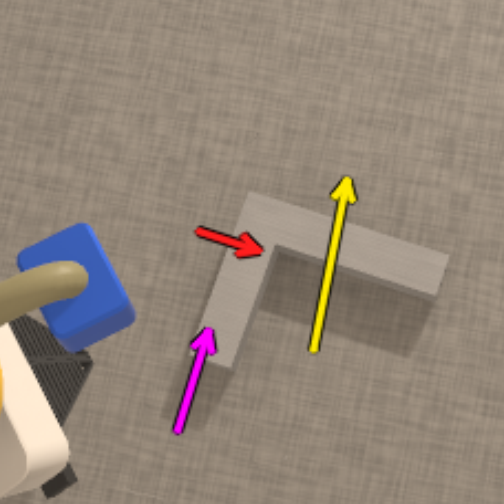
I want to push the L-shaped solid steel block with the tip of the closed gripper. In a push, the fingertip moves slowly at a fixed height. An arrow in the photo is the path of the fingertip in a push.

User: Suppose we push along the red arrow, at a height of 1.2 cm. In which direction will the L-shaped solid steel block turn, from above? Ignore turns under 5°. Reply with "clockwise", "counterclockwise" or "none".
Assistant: none
